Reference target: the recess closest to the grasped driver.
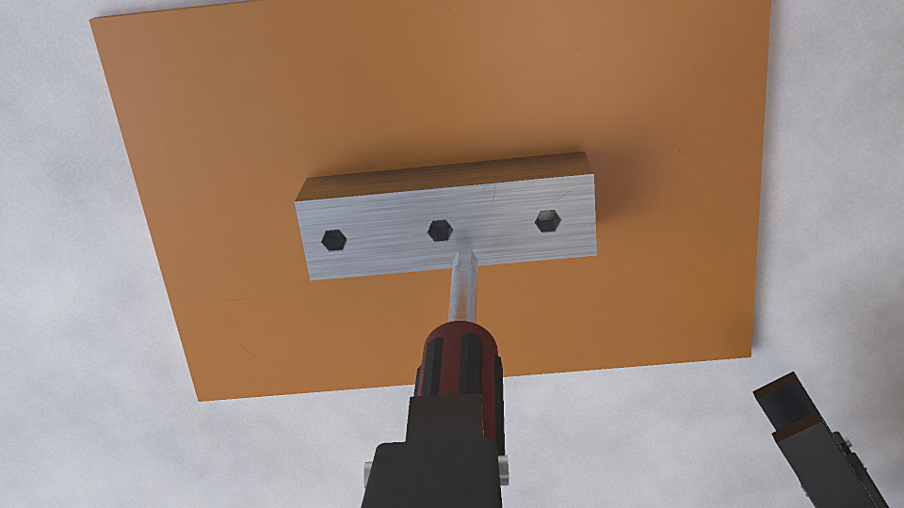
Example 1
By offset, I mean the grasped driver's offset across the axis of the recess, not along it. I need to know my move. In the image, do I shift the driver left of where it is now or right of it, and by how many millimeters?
Left of it, 8.4 mm
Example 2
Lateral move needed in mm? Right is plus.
-8.4 mm
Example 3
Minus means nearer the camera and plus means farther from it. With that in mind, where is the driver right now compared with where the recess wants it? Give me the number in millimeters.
+5.8 mm
